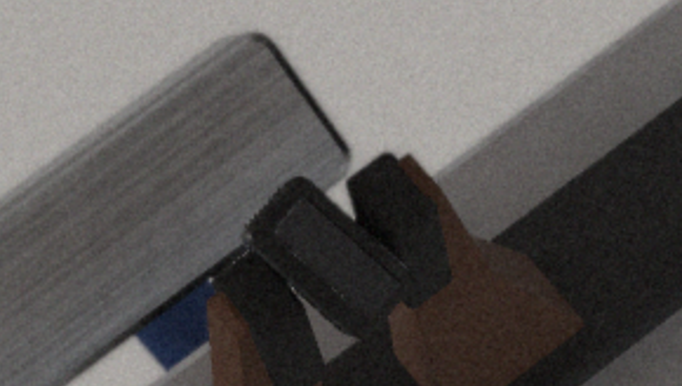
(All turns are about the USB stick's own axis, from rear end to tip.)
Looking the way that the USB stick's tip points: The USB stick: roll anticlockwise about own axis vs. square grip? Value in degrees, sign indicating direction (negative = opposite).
-12
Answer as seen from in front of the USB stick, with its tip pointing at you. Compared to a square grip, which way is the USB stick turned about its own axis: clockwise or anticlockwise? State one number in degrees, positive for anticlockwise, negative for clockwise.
12
